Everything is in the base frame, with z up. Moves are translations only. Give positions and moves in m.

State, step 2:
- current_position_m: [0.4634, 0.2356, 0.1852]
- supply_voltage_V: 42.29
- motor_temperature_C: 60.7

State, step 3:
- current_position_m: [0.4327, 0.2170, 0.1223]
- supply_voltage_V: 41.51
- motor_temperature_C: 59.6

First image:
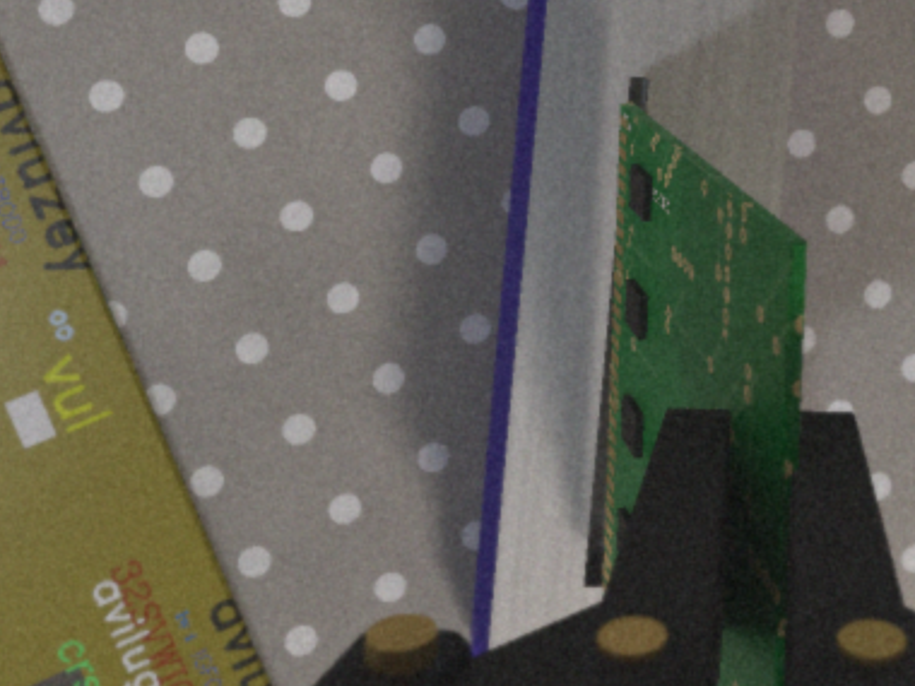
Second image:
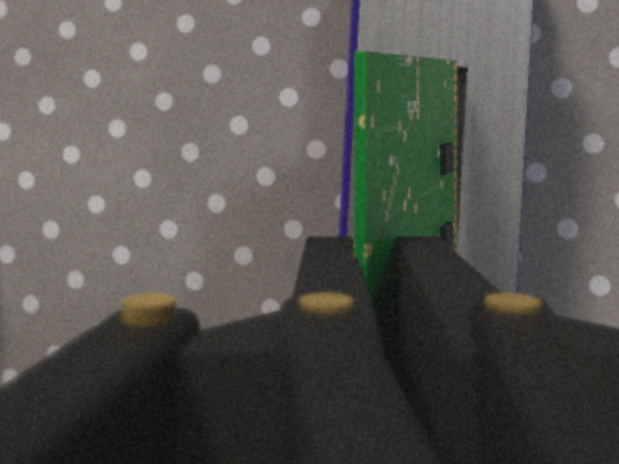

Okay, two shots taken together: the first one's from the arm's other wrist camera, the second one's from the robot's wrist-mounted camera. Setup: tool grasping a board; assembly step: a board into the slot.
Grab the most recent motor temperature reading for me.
59.6 C
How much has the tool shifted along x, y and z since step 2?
[-0.0307, -0.0186, -0.0629]
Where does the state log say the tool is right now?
[0.4327, 0.2170, 0.1223]
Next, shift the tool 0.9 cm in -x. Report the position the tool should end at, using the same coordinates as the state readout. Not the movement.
[0.4237, 0.2170, 0.1223]
